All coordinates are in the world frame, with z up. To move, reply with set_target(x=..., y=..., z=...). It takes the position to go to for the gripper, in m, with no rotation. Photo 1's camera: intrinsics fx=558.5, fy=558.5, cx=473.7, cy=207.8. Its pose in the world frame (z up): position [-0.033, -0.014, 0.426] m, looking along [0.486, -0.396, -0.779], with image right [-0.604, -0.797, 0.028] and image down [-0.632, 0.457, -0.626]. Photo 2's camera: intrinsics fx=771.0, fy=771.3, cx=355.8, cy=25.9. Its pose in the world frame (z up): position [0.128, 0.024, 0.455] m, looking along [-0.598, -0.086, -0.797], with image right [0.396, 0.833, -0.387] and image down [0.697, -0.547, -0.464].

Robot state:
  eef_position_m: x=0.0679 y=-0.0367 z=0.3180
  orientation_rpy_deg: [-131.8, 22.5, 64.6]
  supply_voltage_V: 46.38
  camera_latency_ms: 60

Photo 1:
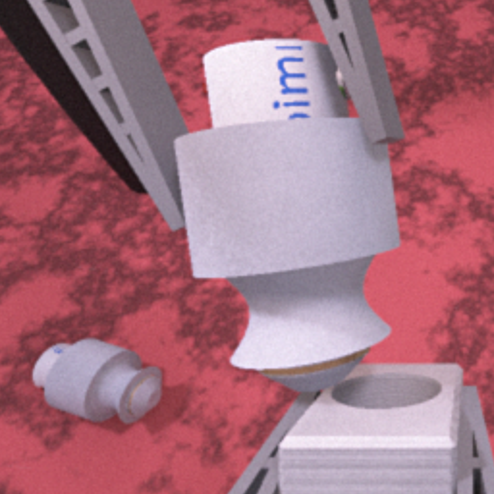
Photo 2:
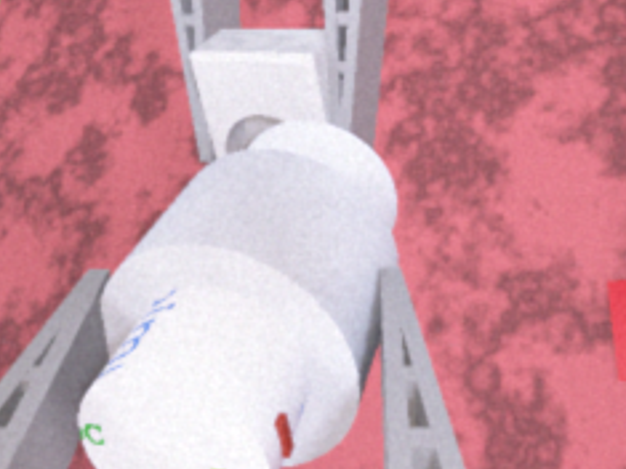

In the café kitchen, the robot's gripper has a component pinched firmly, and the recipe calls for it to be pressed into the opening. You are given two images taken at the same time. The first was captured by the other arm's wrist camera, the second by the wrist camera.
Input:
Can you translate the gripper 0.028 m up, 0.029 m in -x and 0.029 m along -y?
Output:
set_target(x=0.0389, y=-0.0657, z=0.3460)
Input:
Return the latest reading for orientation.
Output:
[-131.8, 22.5, 64.6]
